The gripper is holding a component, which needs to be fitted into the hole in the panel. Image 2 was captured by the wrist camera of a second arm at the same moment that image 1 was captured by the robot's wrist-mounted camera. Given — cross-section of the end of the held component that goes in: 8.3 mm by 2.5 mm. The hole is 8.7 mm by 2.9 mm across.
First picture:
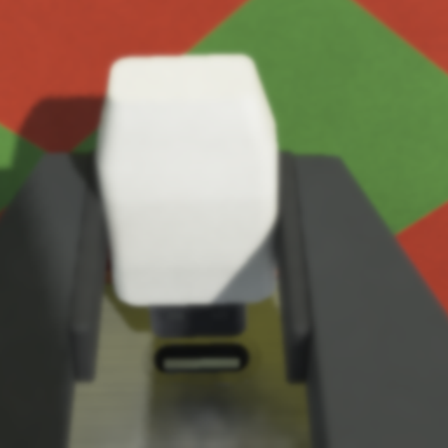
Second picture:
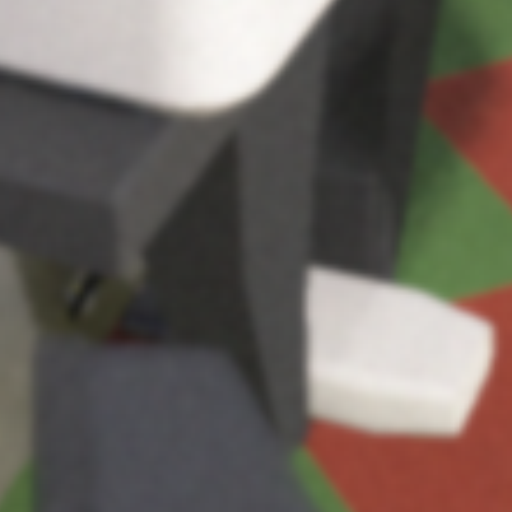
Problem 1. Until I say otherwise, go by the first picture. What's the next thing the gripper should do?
It's lined up and straight, so guide it straight in.
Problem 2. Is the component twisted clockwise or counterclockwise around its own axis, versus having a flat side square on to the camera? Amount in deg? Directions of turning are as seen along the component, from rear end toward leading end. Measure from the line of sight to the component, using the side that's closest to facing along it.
3° clockwise
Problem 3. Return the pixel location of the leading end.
[199, 326]
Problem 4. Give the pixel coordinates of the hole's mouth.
[201, 358]
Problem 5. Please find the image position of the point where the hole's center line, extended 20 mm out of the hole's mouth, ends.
[191, 207]
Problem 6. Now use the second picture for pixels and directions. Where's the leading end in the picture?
[139, 298]
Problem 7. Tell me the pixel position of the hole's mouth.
[87, 285]
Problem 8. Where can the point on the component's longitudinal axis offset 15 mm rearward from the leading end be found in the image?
[309, 339]
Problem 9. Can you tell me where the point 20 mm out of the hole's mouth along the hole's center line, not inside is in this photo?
[313, 340]
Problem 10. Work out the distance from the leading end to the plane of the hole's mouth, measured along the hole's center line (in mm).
4.7
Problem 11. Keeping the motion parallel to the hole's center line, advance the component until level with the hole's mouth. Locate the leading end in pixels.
[87, 285]
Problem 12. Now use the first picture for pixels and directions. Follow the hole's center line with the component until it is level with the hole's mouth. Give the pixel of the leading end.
[201, 357]
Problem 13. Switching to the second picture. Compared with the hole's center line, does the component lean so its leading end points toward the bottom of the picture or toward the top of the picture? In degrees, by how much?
0°
